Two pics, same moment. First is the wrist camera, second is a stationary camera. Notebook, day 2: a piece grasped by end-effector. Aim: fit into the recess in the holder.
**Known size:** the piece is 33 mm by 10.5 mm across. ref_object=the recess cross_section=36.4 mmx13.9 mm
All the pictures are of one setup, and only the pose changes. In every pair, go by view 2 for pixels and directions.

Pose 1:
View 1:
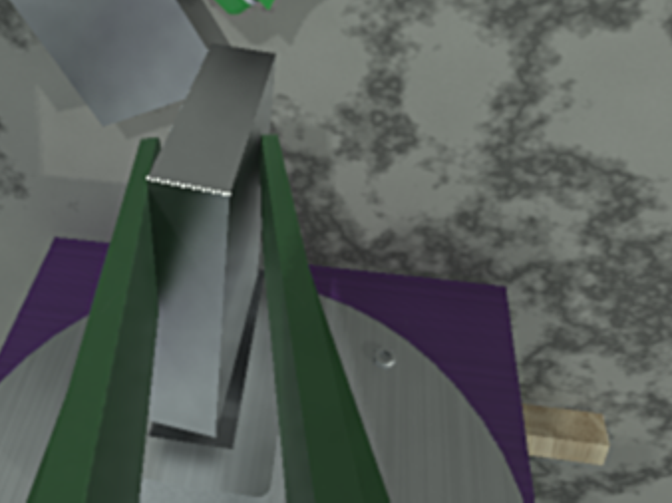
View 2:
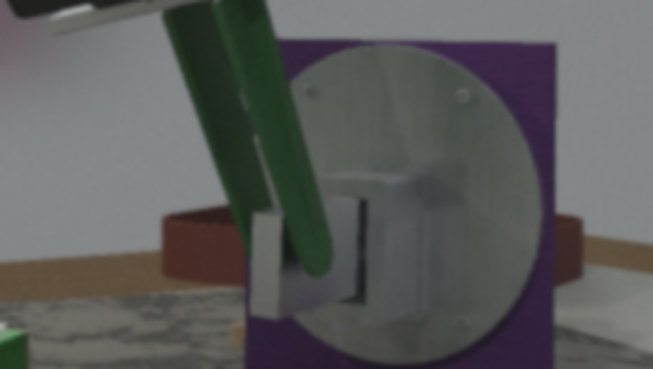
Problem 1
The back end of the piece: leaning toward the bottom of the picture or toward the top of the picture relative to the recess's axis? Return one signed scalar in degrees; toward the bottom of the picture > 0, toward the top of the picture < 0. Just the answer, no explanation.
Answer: 0
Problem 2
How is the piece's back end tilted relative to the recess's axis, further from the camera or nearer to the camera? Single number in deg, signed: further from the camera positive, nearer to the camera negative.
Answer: 5
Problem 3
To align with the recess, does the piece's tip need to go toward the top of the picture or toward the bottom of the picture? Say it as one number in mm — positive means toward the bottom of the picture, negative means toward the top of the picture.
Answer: 2.2
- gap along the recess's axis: 3.9 mm

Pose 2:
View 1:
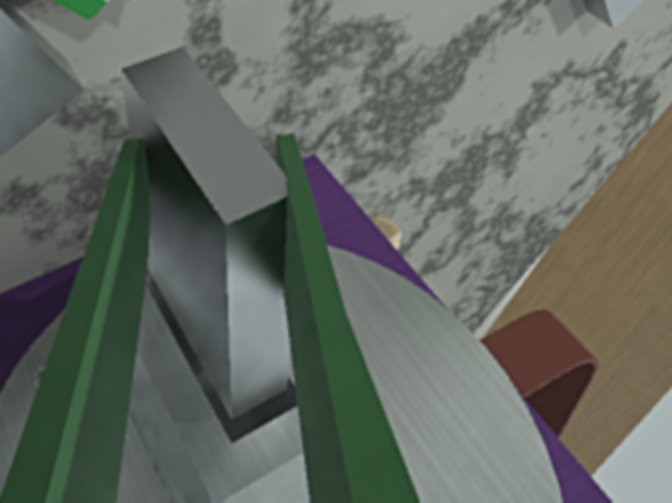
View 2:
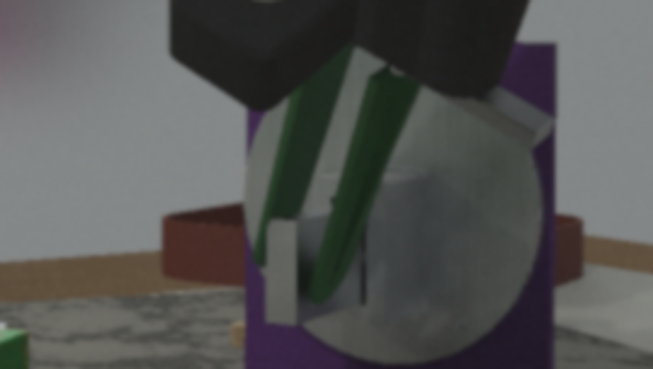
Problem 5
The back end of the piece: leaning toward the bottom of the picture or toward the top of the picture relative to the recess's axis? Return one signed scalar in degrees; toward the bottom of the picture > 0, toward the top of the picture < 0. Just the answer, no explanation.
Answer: 0
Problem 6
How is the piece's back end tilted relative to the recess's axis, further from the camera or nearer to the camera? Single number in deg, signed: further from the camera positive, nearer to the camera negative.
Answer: 0
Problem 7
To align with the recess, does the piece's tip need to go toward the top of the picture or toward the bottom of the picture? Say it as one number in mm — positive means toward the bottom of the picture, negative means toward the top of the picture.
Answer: -1.0
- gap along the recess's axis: 1.5 mm

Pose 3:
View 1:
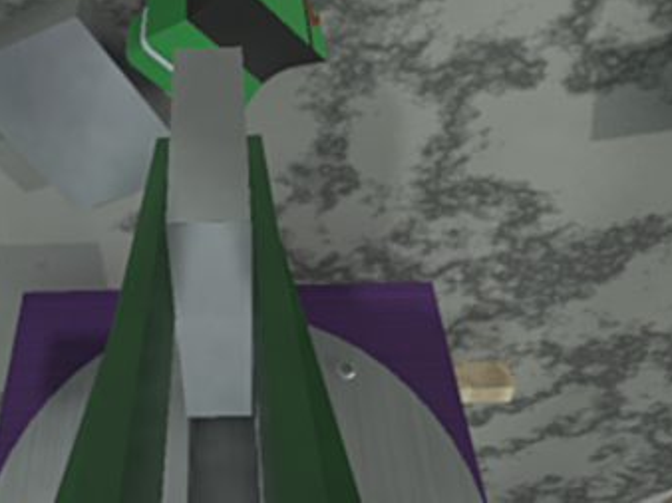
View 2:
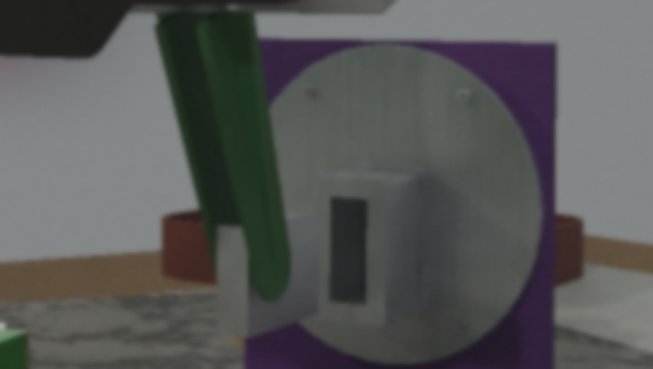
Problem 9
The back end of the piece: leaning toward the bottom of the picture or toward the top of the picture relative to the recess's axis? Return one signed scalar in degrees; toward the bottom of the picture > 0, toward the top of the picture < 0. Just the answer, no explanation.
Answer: 0
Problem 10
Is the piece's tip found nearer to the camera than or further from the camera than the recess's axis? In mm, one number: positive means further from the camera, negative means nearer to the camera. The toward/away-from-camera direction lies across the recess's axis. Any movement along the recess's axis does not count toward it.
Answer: 0.0
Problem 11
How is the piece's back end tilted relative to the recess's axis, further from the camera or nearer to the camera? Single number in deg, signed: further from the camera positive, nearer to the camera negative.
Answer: 0
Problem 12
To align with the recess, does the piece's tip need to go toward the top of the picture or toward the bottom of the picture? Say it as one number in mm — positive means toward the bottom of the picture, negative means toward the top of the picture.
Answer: 0.0
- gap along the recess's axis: 34.4 mm

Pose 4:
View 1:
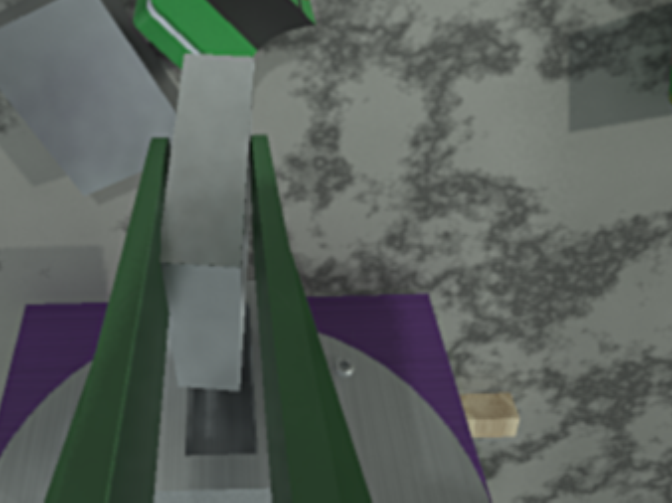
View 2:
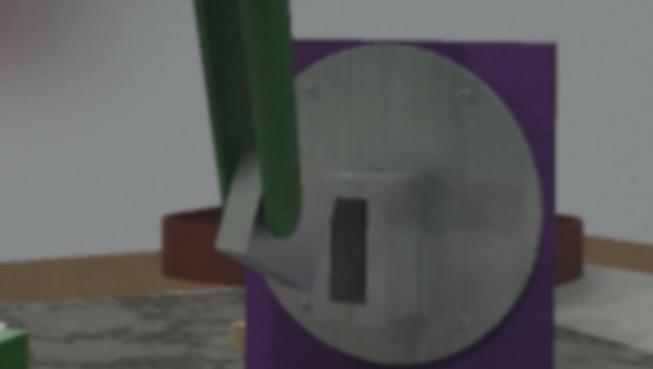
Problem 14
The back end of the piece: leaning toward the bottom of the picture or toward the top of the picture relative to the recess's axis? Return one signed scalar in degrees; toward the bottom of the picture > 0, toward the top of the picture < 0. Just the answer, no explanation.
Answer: -20
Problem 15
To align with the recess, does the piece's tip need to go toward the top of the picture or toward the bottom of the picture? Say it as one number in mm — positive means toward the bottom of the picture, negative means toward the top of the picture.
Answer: 6.2
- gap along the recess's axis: 29.9 mm
